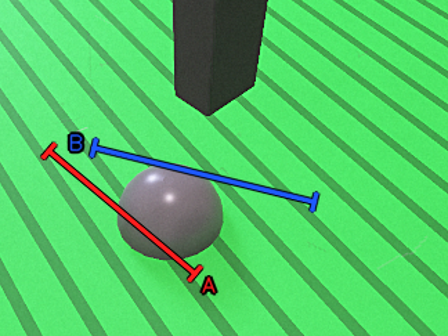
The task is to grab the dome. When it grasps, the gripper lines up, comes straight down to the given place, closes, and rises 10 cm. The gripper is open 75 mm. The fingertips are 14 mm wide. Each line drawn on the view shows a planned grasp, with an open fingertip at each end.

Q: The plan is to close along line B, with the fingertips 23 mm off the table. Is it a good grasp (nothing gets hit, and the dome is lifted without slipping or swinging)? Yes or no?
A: No
